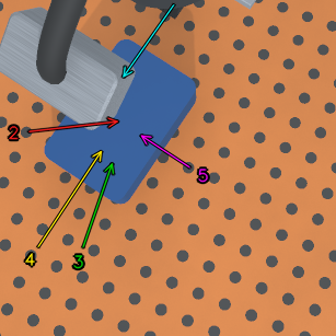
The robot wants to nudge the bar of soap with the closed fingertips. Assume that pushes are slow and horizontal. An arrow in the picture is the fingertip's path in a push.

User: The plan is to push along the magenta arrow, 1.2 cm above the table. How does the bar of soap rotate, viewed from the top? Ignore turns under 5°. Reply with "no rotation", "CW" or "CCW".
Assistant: no rotation
